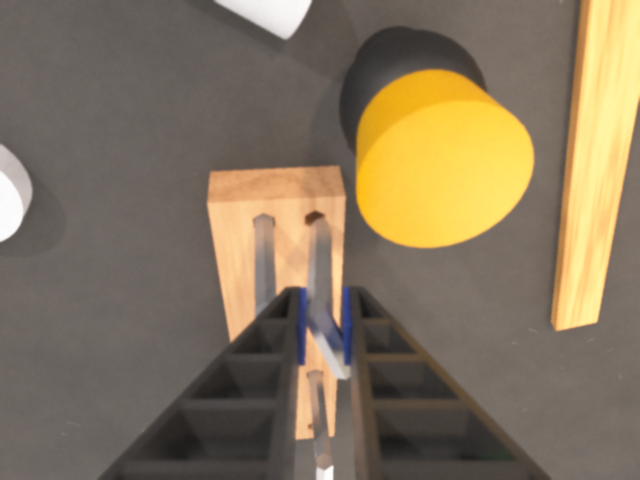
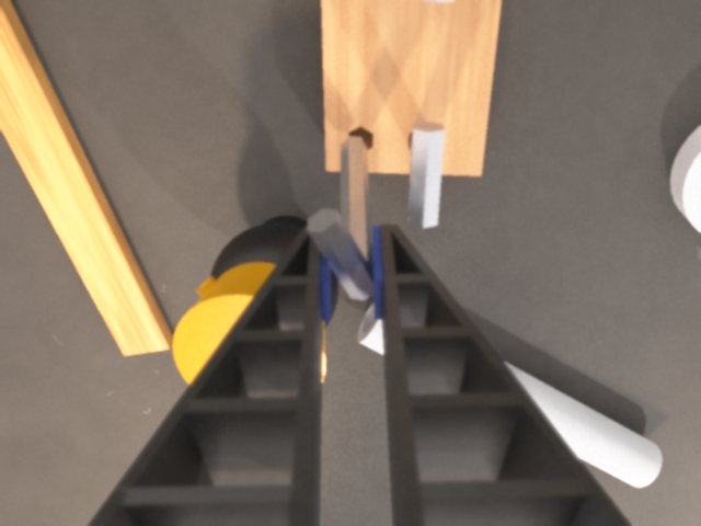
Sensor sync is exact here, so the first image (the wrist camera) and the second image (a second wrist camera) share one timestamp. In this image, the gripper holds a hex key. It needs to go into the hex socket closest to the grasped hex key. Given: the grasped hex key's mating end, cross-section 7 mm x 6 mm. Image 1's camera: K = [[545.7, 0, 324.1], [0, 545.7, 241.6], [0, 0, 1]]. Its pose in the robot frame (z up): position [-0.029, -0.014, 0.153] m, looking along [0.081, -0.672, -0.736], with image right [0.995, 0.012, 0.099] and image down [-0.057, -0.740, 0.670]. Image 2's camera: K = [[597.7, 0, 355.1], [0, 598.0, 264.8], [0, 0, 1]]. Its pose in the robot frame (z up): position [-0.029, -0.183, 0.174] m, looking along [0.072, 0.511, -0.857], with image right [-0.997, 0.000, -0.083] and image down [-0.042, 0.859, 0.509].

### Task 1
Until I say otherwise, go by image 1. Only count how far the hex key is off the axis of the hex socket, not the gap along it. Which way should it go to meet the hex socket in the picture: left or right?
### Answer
Left

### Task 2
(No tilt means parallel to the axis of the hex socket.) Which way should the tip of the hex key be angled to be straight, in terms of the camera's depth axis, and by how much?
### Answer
Toward the camera, 15°

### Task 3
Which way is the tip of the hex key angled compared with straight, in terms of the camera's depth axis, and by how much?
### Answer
Away from the camera, 15°

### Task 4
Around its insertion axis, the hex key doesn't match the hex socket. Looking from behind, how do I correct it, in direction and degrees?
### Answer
Clockwise by 23°

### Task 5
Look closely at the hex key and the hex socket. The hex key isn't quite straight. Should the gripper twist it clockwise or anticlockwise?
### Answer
clockwise

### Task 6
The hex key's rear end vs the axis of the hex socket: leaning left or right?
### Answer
left

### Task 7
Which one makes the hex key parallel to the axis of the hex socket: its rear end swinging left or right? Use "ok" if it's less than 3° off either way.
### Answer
right
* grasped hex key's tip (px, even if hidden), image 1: [320, 227]
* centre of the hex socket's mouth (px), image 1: [315, 220]
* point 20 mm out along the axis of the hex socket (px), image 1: [320, 262]
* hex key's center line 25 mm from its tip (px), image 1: [320, 267]
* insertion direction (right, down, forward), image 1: [-0.10, -0.67, 0.74]
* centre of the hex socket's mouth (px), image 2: [360, 140]
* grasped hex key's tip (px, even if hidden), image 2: [353, 145]
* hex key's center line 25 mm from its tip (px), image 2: [355, 204]
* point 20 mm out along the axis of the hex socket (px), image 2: [354, 167]
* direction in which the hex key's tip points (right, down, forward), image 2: [-0.02, -0.70, 0.71]
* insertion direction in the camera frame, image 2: [0.08, -0.51, 0.86]
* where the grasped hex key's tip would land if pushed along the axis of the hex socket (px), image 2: [355, 140]
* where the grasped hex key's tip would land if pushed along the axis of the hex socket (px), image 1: [319, 219]

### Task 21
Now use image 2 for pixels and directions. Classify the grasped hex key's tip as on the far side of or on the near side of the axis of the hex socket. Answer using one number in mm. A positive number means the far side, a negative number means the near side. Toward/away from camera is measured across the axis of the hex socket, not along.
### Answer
0.4
